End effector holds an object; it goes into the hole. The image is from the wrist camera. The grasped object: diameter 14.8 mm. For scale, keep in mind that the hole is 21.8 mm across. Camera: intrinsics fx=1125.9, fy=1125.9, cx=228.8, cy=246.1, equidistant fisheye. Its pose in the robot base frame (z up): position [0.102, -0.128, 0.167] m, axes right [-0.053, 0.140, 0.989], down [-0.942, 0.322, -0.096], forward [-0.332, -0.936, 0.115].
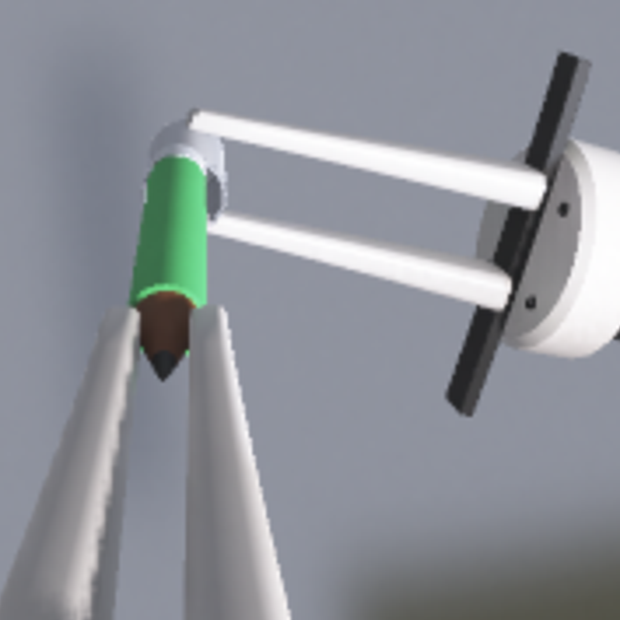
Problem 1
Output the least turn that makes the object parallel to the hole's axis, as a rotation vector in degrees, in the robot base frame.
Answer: [0, 0, 0]
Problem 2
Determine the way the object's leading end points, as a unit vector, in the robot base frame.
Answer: [0.00, -0.99, 0.12]
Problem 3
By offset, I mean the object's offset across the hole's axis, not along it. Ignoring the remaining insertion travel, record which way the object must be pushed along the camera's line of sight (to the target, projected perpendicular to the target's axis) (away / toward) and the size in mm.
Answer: Away, 12.3 mm
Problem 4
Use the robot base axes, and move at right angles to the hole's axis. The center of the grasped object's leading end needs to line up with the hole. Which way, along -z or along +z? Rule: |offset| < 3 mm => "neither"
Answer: neither
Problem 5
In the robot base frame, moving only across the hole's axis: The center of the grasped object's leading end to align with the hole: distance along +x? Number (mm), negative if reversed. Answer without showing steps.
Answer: -12.5
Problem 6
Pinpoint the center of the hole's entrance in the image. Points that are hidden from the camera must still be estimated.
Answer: (184, 196)
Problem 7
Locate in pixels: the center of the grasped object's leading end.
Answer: (177, 169)
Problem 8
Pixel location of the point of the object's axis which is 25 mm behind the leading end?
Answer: (175, 196)
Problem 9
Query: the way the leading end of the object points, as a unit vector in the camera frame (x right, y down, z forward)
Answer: [-0.02, -0.33, 0.94]
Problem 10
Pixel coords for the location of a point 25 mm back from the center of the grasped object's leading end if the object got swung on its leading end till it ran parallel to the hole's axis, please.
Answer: (175, 196)
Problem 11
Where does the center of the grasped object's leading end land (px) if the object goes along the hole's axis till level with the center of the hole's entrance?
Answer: (178, 154)
